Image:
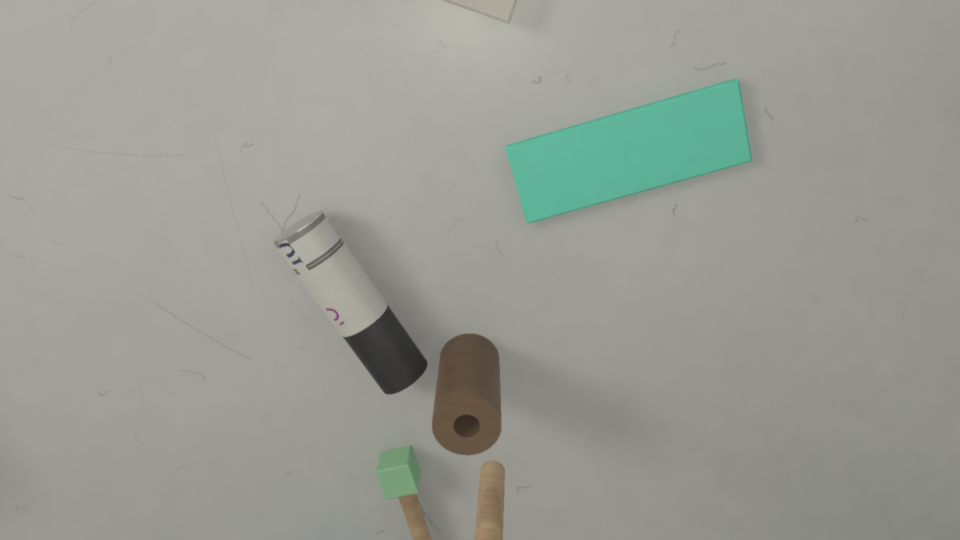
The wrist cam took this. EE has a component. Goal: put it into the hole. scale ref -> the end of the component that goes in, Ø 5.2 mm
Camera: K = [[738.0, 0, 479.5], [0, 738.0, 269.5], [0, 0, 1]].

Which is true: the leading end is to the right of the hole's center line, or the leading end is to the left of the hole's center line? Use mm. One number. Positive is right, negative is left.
6
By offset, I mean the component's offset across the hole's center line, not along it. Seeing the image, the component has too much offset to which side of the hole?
The right
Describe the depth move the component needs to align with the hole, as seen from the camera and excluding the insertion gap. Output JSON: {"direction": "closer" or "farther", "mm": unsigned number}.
{"direction": "farther", "mm": 2}
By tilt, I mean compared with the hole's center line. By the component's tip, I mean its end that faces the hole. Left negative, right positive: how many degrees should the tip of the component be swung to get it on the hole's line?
-2°
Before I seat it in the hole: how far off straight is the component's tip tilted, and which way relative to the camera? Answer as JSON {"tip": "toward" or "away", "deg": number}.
{"tip": "away", "deg": 3}
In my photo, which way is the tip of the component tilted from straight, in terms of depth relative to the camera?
Away from the camera
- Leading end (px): (492, 471)
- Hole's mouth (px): (466, 426)
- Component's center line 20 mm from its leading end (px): (489, 532)
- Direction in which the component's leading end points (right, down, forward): [0.05, -0.31, 0.95]
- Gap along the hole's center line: 20 mm
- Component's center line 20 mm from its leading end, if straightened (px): (493, 538)
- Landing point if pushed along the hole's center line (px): (492, 418)
